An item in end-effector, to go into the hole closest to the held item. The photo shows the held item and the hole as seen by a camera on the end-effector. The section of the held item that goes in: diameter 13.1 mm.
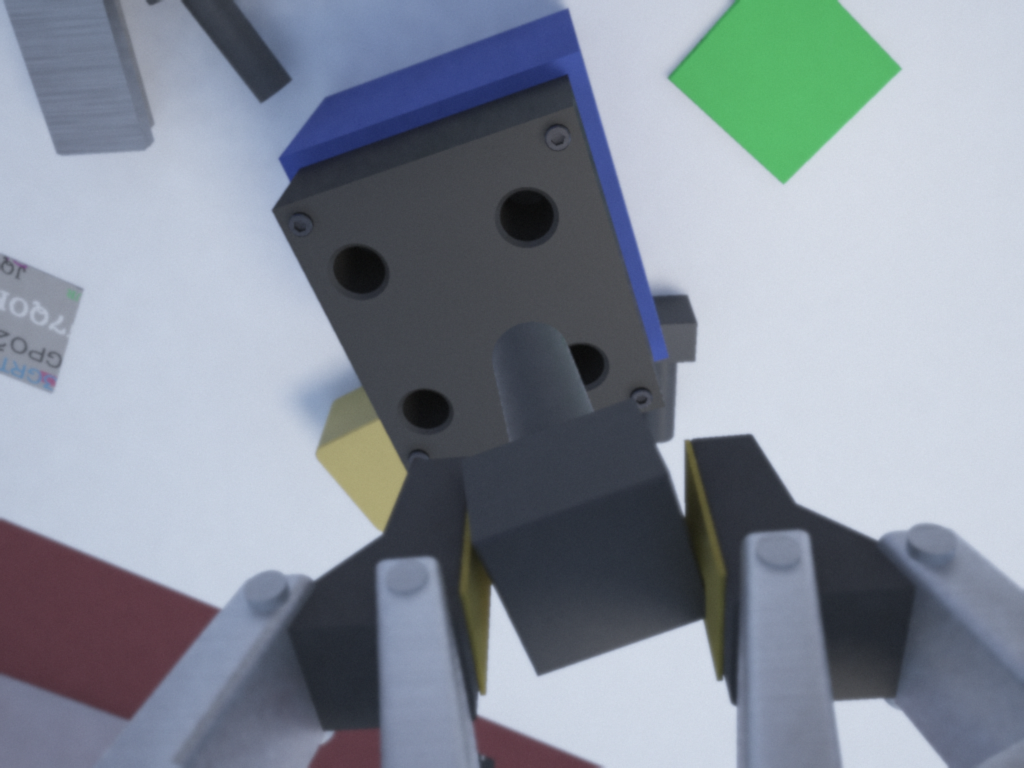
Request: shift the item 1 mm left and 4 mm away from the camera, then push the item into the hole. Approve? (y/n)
No. Tilt the item's rear end 8 degrees left and 3 degrees away from the camera, pivoting on its tip. Then make that move, and push it straight in.

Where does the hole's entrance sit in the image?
(526, 218)

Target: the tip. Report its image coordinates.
(530, 356)

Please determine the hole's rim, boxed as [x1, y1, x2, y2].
[499, 191, 553, 243]

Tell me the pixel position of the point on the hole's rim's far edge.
(526, 243)

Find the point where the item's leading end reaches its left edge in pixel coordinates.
(492, 359)

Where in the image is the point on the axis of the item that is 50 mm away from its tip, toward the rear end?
(588, 546)

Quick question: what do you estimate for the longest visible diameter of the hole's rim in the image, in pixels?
54 px

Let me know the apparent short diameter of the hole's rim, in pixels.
51 px

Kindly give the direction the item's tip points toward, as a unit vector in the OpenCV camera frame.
[-0.12, -0.48, 0.87]

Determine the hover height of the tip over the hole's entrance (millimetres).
75 mm

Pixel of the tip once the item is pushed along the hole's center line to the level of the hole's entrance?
(529, 200)

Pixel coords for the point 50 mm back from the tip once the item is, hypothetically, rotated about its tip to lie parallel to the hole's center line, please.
(531, 565)

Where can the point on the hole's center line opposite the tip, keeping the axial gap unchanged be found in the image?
(526, 378)
